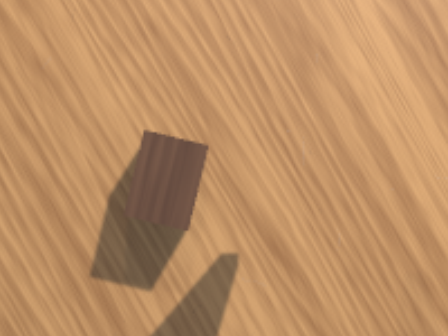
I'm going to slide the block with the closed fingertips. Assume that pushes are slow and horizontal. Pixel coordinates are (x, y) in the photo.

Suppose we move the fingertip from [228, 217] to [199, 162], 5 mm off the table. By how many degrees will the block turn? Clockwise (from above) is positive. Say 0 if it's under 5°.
-26
